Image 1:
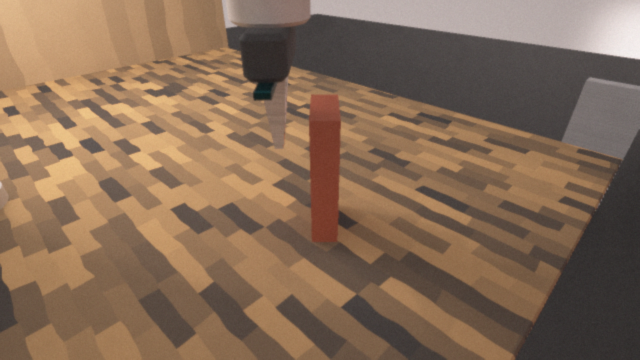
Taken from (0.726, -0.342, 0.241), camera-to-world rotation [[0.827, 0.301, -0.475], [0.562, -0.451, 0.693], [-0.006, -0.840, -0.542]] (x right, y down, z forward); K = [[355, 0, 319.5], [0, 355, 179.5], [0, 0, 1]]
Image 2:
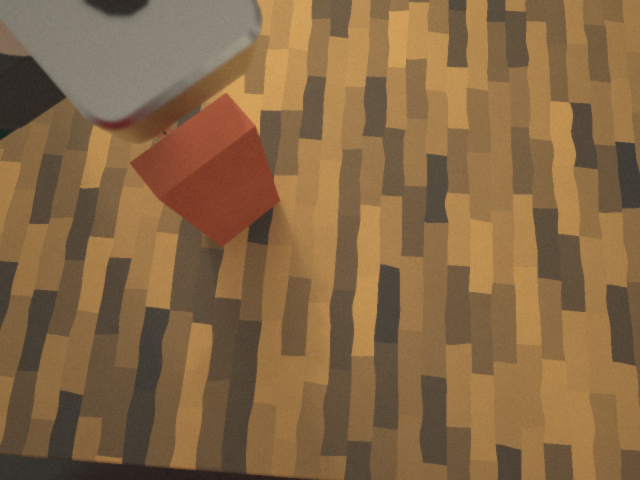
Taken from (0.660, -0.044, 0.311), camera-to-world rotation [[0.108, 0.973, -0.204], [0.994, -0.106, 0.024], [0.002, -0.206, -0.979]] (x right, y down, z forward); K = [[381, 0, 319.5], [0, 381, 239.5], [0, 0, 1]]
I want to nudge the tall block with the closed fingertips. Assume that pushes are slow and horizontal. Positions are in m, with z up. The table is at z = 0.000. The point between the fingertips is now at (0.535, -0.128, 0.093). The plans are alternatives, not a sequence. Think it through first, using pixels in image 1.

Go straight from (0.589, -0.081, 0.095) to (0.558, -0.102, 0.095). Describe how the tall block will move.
Center of mass: (324, 170)
Path: (357, 140) to (316, 140)
The push is 0.095 m up, and the edge of the base is 0.013 m past the center of mass.
Tipping takes table friction over about 0.1, and most tables have more.
Answer: It starts to tip over.

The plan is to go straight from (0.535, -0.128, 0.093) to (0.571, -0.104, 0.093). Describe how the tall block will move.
Center of mass: (324, 170)
Path: (279, 147) to (327, 146)
The push is 0.093 m up, and the edge of the base is 0.014 m past the center of mass.
Tipping takes table friction over about 0.2, and most tables have more.
Answer: It starts to tip over.
